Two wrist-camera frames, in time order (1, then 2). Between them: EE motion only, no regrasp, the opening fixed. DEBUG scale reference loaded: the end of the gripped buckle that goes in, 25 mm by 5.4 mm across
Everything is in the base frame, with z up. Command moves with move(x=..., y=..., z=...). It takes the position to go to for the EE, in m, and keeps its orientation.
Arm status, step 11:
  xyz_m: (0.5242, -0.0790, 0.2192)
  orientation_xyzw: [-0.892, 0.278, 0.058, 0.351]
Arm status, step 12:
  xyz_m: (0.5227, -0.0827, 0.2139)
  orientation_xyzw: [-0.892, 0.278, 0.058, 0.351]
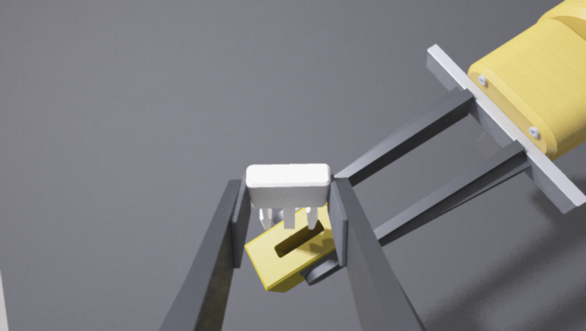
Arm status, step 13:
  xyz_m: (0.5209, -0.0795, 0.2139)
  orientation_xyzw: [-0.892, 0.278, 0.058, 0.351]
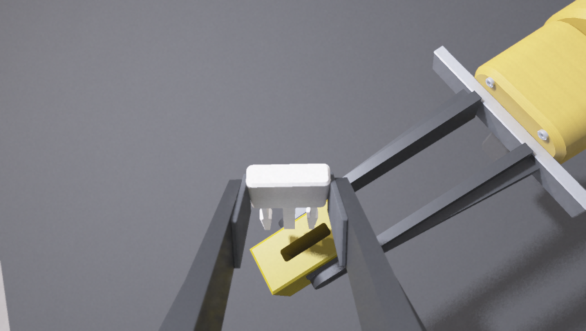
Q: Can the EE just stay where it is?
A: move(x=0.5209, y=-0.0795, z=0.2139)
